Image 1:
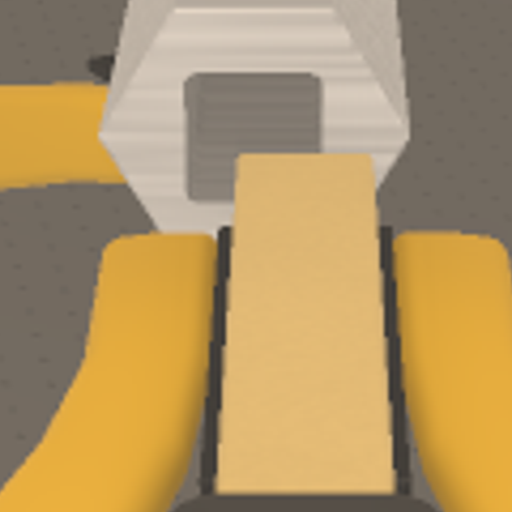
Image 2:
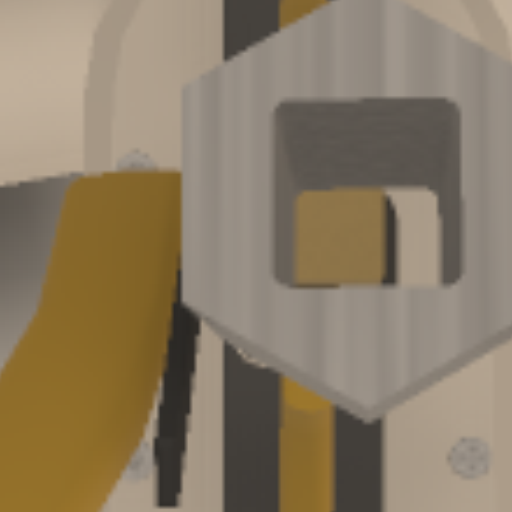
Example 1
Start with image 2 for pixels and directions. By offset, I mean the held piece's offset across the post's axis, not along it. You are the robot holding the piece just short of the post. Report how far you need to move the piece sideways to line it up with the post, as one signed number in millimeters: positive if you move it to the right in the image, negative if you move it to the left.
-3.5 mm
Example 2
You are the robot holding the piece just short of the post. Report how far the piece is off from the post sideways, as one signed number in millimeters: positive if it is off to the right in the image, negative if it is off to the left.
+3.5 mm
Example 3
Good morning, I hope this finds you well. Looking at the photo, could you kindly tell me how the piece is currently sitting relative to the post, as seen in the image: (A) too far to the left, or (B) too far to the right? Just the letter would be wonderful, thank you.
B
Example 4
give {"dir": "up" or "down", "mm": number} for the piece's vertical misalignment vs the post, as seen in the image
{"dir": "down", "mm": 3.6}
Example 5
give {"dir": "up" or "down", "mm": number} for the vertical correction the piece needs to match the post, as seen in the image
{"dir": "up", "mm": 3.6}
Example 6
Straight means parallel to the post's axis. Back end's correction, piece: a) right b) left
a
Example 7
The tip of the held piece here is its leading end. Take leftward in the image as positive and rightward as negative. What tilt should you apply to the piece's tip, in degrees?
2°
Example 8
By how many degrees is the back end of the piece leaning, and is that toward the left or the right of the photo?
2°, toward the left.
